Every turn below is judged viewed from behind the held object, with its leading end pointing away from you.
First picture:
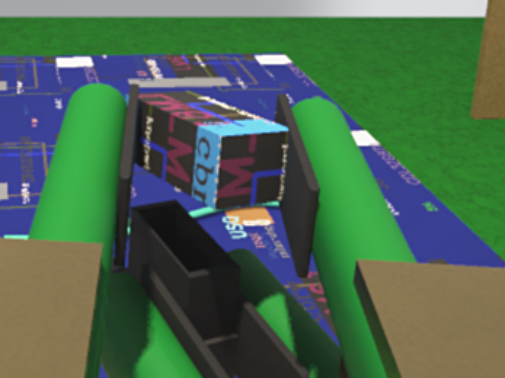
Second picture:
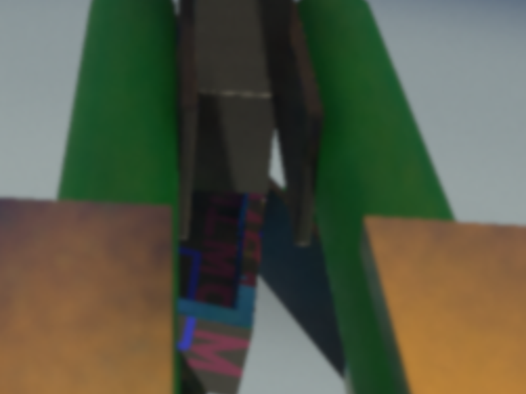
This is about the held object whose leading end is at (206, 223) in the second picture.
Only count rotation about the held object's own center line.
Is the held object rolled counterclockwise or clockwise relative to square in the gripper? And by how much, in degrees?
counterclockwise, 31 degrees
